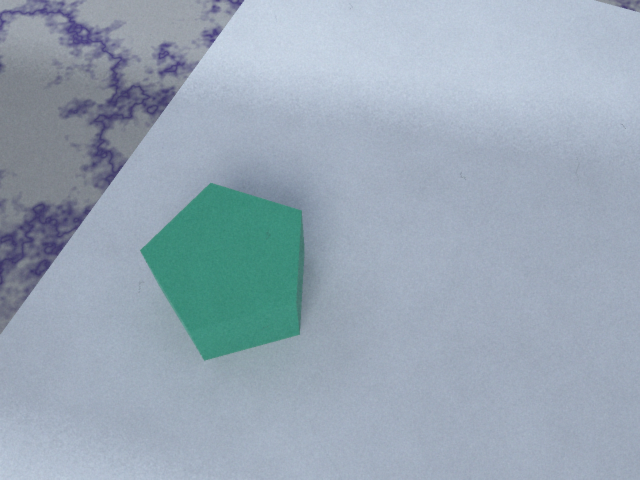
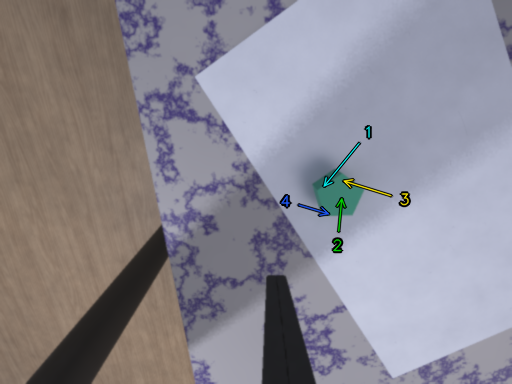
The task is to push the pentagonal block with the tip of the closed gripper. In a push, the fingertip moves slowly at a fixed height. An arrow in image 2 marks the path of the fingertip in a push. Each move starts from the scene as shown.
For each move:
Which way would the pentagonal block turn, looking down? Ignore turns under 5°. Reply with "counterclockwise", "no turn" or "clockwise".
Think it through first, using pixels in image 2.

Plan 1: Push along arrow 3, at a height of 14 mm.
Center of mass: (336, 193)
Path: (391, 195) to (344, 181)
Looking along the push, its line passes 14 mm right of the center of mass.
Pushing on the right turns it counterclockwise.
Answer: counterclockwise

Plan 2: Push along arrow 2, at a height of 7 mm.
Center of mass: (336, 193)
Path: (338, 231) to (341, 198)
Looking along the push, its line passes 7 mm right of the center of mass.
Pushing on the right turns it counterclockwise.
Answer: counterclockwise
